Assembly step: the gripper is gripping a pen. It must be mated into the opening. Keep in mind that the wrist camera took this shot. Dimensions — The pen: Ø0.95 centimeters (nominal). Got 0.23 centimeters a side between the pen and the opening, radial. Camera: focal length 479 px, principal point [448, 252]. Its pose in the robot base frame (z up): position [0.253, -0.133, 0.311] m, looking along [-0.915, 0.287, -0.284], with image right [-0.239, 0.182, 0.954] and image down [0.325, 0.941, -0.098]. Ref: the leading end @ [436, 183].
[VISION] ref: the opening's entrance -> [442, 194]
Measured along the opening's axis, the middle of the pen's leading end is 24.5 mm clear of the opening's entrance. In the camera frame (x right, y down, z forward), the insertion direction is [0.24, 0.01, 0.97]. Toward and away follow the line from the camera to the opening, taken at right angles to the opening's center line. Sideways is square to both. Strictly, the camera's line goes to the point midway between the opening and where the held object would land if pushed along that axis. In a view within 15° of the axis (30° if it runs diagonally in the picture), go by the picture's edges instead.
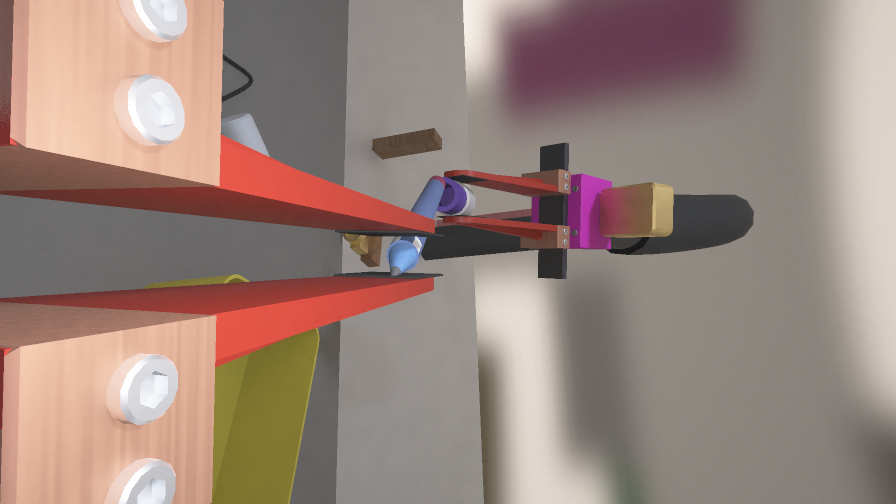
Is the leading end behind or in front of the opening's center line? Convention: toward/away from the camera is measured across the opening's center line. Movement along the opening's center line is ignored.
In front
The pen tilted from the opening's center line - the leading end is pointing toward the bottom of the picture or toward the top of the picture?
Up
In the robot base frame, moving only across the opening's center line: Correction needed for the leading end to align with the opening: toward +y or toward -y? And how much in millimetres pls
+y, 1.9 mm
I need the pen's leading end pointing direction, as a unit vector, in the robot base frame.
[-0.98, 0.00, -0.19]
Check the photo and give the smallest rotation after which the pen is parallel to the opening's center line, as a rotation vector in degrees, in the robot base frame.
[4, 8, -19]
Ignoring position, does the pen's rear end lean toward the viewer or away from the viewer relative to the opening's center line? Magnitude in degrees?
Toward, 18.1 degrees
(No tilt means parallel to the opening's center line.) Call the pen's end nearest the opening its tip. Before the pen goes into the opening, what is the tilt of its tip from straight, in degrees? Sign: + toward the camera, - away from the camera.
-18.1°
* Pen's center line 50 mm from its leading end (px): [428, 202]
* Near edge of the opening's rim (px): [452, 199]
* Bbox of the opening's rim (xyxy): [431, 182, 453, 205]
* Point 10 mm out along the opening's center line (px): [437, 192]
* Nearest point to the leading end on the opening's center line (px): [431, 188]
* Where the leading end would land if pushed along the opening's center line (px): [447, 190]
